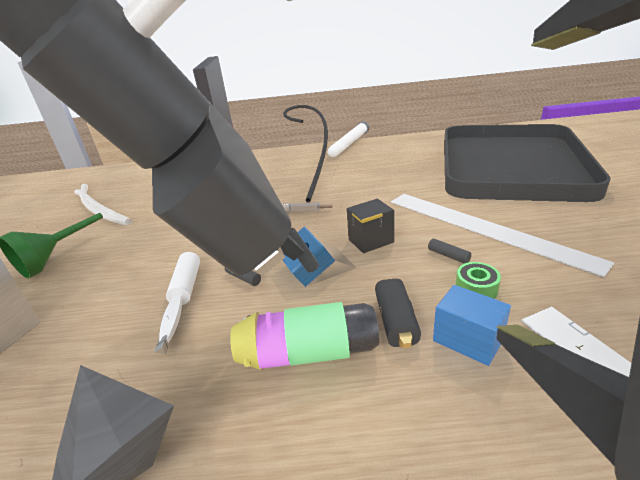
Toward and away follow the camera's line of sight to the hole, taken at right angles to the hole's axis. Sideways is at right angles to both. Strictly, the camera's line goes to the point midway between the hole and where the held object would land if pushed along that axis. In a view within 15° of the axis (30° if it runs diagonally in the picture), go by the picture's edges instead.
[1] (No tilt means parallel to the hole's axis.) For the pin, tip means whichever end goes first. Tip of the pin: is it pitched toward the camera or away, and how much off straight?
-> Toward, 13.5°
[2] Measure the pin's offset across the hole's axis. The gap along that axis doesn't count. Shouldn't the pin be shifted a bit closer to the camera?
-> No
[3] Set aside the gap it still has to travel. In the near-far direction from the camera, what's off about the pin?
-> It's too near the camera.
